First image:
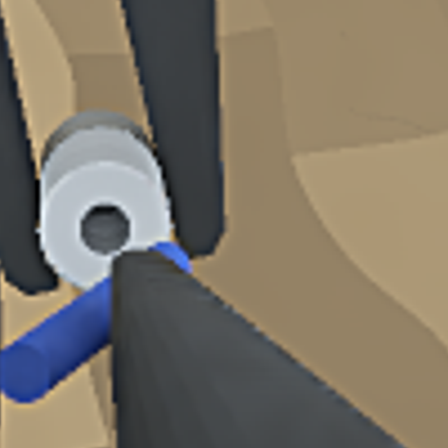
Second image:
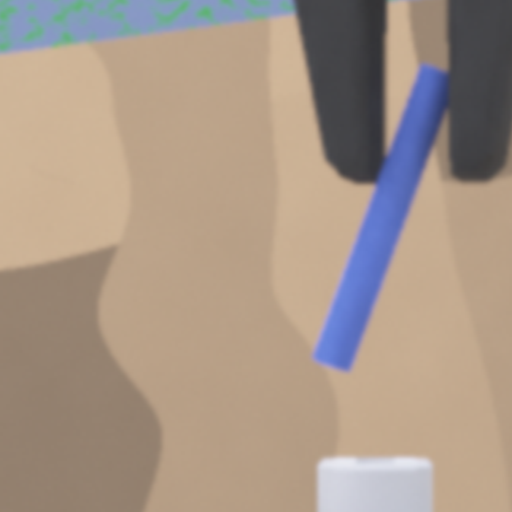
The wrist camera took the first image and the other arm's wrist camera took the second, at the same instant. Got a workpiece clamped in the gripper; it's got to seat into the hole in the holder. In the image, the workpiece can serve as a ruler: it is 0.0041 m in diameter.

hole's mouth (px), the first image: (105, 229)
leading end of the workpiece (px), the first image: (166, 266)
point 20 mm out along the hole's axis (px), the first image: (112, 295)
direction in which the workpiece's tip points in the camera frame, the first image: [0.37, 0.02, 0.93]
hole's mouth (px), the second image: (375, 461)
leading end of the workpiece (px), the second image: (331, 364)
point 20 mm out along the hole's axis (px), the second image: (375, 260)
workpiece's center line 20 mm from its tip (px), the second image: (399, 179)
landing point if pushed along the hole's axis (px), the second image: (330, 459)
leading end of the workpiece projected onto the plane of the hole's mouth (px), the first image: (160, 236)

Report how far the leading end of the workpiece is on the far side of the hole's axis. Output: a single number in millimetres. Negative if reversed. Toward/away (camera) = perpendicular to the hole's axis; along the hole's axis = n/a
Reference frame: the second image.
+1.8

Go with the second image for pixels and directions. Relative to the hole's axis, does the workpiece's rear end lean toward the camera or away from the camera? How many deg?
toward, 7 deg

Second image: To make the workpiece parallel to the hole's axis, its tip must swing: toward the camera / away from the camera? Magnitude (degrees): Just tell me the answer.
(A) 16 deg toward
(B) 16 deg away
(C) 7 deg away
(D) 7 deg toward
D
